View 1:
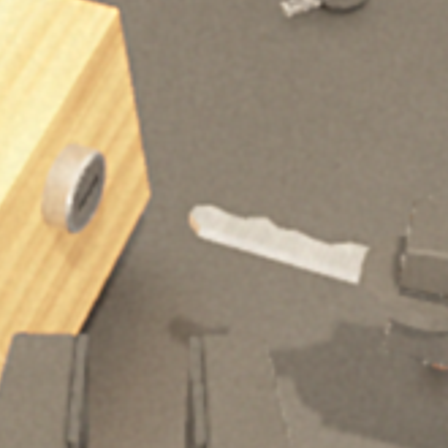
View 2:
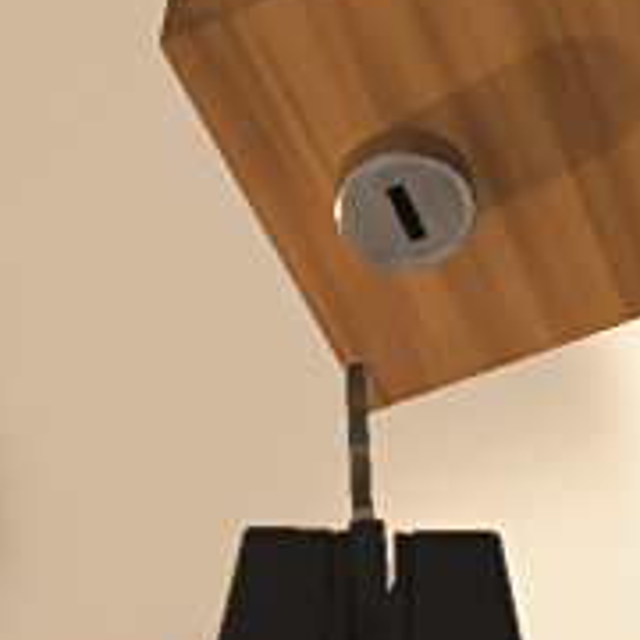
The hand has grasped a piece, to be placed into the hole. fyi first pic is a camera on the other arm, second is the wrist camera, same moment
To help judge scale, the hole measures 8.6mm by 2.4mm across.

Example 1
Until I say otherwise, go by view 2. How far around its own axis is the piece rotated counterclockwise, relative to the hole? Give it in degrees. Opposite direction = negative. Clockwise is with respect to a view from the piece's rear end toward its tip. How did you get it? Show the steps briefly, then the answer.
Across its tip, its midline runs from (345, 367) to (363, 367)
Matched to the hole, that would run from (345, 370) to (362, 364)
So it's rolled about 24° clockwise
Final answer: -24

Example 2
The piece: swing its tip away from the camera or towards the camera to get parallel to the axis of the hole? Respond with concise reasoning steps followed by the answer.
Tip at (354, 367)
30 mm back along its center line: (363, 549)
If it were straight, that would be at (364, 561)
The difference has a component of 11.6 px towards the camera
At about 7.1 px/mm, that's 11.6 / 7.1 = 1.6 mm
Its rear end leans asin(1.6 / 30) = 3° that way, so its tip points away from the camera
Final answer: towards

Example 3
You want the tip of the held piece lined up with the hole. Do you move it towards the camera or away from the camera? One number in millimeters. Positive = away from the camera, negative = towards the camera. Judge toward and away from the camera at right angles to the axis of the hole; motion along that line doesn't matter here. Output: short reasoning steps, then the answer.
View 2: tip at (354, 367), hole at (406, 213)
View 1: tip at (192, 214), hole at (88, 193)
Let g be the gap along the axis, d the offset away from view 2's camera, and s the offset to the right in view 2
s ≈ -7.7 mm
In view 2 it looks 16.6 mm out along the axis: 0.55 g + 0.84 d + 0.03 s = 16.6
In view 1 it looks 19.5 mm out along the axis: 0.94 g - 0.26 d + 0.24 s = 19.5
Solving: g = 23.9 mm, d = 4.4 mm
Final answer: -4.4
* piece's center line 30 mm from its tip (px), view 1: (349, 261)
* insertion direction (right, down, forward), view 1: [-0.91, -0.32, 0.28]
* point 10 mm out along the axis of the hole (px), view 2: (412, 258)
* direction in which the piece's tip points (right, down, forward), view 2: [-0.05, -0.60, 0.80]
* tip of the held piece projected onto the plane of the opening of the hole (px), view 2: (347, 247)
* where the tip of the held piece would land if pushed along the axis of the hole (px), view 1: (77, 175)
